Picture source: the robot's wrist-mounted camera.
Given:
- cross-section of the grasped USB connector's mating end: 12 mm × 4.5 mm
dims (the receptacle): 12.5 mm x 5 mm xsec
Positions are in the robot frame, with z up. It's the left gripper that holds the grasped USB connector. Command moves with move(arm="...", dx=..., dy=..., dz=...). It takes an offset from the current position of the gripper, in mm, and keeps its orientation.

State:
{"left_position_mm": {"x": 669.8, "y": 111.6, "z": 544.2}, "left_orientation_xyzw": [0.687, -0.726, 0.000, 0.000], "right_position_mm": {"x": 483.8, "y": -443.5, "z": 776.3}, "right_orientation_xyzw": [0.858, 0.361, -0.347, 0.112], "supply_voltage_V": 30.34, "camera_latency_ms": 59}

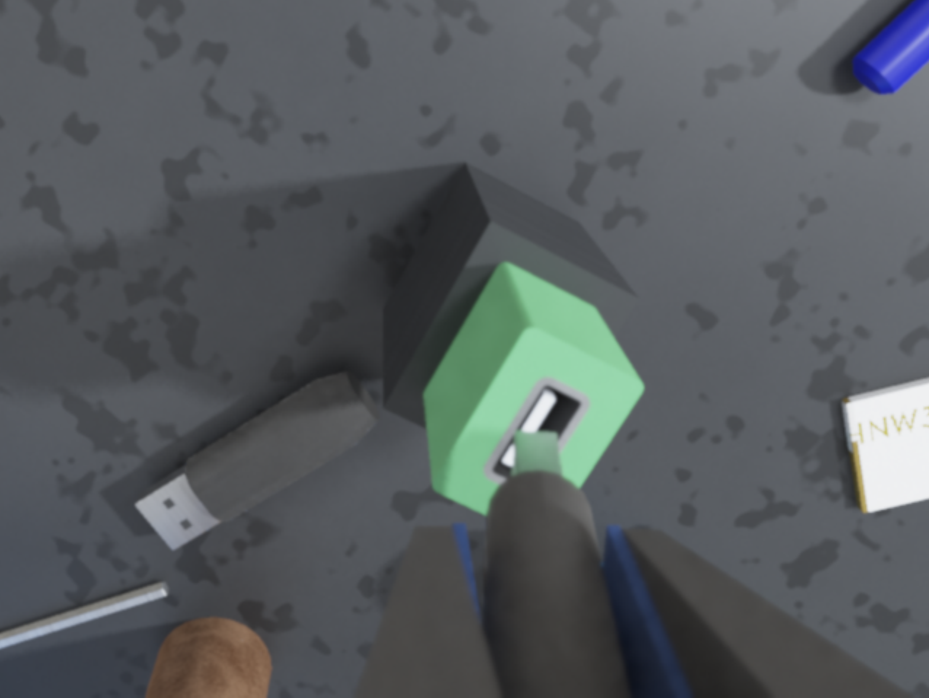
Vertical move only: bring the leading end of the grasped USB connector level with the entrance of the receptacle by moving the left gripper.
move(arm="left", dx=0.0, dy=0.0, dz=-7.7)

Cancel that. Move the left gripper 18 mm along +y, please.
move(arm="left", dx=0.0, dy=18.0, dz=0.0)
